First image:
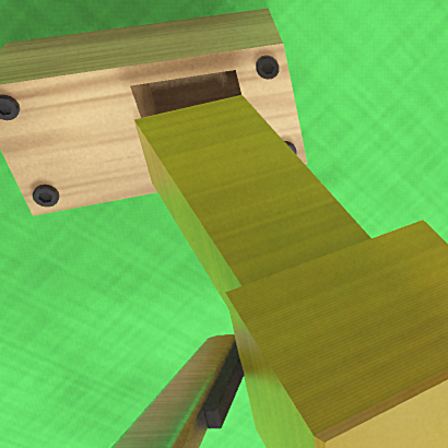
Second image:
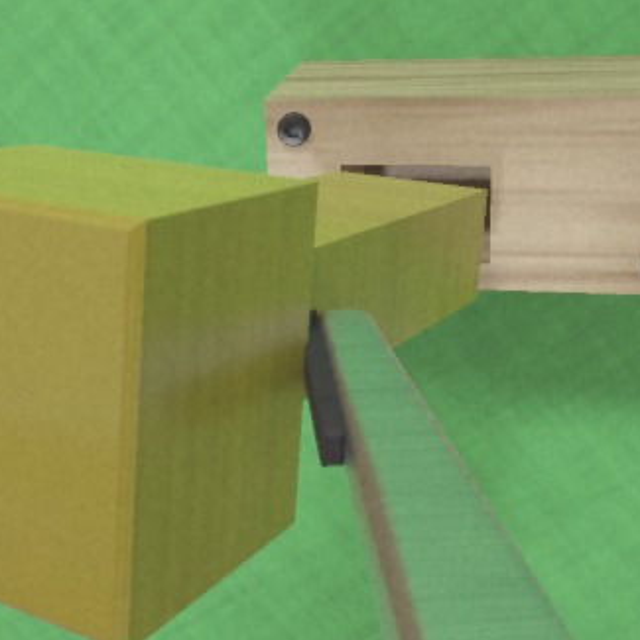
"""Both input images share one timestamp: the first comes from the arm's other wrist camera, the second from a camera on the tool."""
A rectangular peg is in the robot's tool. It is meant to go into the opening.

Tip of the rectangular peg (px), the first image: (197, 139)
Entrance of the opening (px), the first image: (193, 111)
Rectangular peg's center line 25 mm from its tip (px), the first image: (234, 188)
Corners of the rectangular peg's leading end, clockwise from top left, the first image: (133, 119), (242, 94), (251, 155), (151, 183)
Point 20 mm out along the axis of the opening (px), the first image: (194, 139)
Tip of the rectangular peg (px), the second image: (405, 233)
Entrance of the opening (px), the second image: (415, 214)
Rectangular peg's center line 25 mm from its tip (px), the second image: (345, 255)
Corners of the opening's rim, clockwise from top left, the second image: (340, 164), (491, 165), (490, 263), (343, 260)
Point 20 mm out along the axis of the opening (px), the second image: (405, 249)
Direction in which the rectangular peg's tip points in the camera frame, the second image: [0.52, -0.12, 0.85]
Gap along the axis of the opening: 16.1 mm
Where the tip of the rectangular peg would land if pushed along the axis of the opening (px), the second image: (413, 205)
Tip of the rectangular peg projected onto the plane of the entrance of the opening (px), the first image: (196, 116)
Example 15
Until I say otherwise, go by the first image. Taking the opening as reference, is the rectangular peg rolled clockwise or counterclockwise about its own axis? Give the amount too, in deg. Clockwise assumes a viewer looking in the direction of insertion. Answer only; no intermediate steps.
Clockwise, 3°
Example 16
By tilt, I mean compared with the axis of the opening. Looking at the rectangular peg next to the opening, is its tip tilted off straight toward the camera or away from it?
Its tip is tilted off toward the camera.
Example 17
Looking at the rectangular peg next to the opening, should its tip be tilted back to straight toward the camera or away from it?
Its tip should be tilted back away from the camera.
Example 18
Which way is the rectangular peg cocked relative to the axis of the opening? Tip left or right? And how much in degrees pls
Left, 18°
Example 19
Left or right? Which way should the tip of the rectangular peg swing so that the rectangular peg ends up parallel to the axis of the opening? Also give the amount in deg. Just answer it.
Right, 18°
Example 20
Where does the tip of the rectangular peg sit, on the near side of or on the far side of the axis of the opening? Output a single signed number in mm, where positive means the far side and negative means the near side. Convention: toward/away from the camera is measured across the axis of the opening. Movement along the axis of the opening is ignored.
1.5
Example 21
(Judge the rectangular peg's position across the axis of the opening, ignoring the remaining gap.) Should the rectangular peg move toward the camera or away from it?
toward
